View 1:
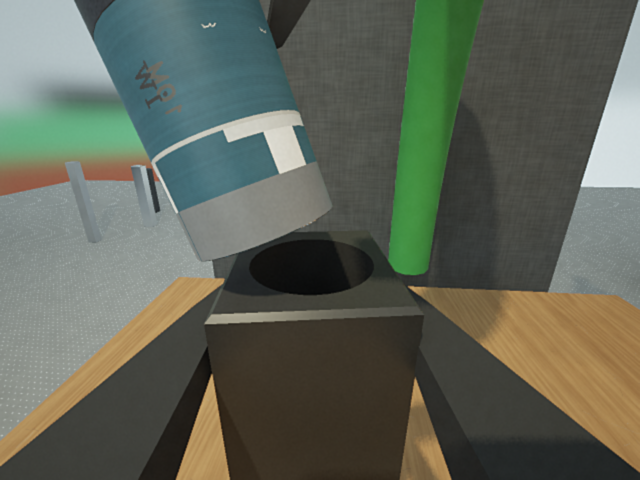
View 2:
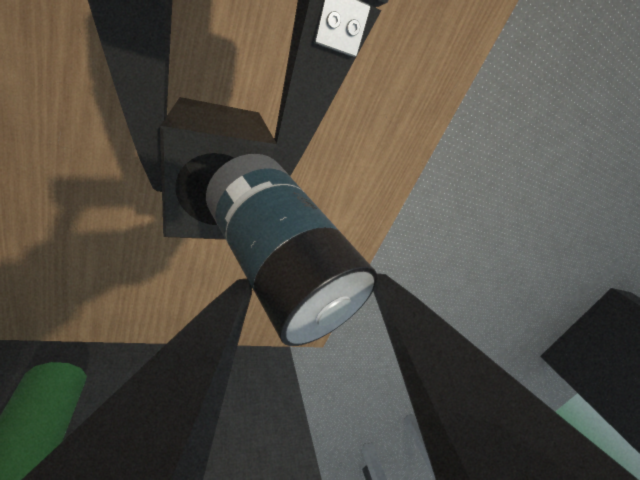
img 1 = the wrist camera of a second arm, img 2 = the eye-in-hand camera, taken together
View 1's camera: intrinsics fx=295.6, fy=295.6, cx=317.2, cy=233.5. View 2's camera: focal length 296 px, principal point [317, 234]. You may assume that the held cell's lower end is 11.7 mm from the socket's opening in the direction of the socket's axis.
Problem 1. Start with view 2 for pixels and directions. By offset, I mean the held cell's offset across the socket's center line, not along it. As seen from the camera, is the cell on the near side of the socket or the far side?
near

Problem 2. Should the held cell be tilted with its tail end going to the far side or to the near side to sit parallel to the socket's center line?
near side

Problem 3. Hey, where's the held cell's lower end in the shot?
[247, 191]

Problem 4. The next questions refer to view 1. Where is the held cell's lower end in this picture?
[267, 231]

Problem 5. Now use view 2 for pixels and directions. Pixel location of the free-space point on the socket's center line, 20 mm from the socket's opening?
[218, 213]

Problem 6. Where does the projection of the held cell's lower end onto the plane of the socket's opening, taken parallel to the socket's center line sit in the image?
[245, 179]

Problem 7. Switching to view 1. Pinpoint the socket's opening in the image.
[311, 261]

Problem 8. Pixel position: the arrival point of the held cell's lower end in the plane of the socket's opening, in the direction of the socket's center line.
[269, 275]

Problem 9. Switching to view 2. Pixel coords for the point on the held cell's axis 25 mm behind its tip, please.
[275, 230]

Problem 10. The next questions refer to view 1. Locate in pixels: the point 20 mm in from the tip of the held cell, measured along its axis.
[232, 148]

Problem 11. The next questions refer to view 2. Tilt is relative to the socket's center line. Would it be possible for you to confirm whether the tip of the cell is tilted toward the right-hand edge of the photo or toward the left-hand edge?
It is tilted toward the left-hand edge.

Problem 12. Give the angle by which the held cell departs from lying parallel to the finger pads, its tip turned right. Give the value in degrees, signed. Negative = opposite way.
-29.6

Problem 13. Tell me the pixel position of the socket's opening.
[218, 191]

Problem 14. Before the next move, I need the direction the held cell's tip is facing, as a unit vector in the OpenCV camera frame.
[-0.53, -0.64, 0.56]

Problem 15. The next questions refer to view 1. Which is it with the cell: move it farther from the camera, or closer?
Move it farther from the camera, 6.4 mm.

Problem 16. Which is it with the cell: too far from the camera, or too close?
Too close to the camera, 6.4 mm.

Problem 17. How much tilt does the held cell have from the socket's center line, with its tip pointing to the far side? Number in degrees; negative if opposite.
-9.8
